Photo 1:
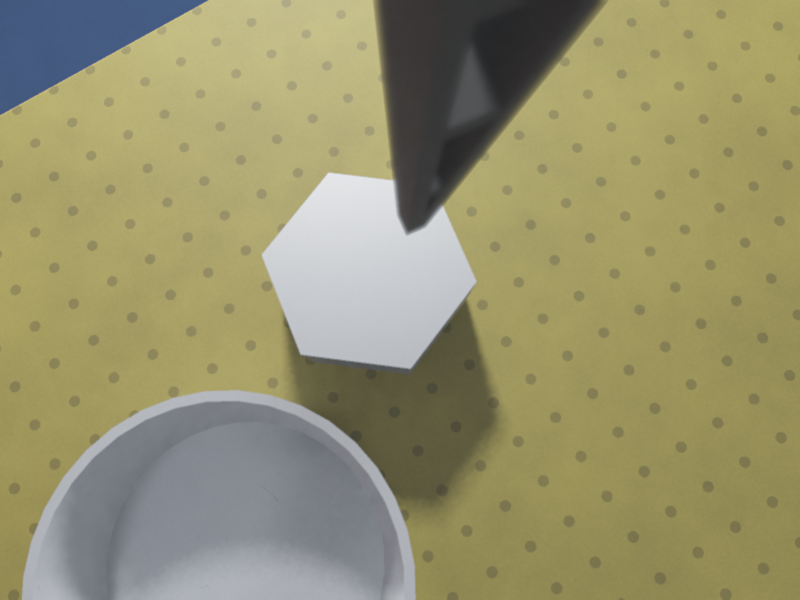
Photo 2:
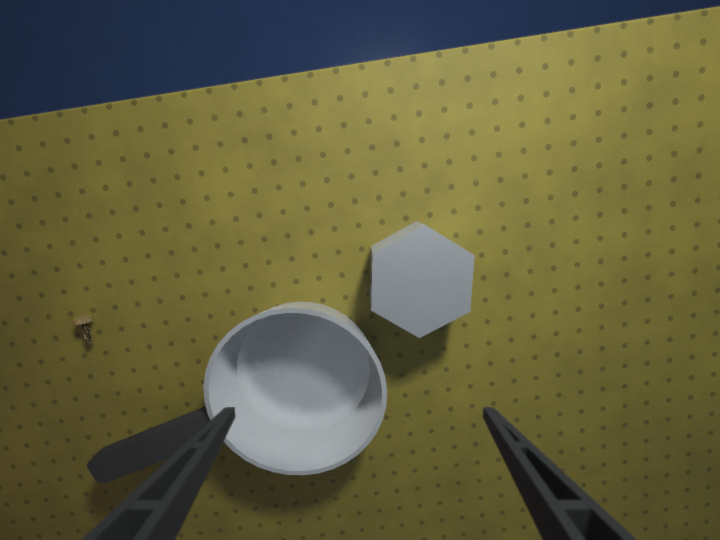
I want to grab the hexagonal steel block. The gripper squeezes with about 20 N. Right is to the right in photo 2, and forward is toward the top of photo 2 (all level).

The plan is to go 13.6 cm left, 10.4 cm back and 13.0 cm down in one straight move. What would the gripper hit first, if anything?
The pan
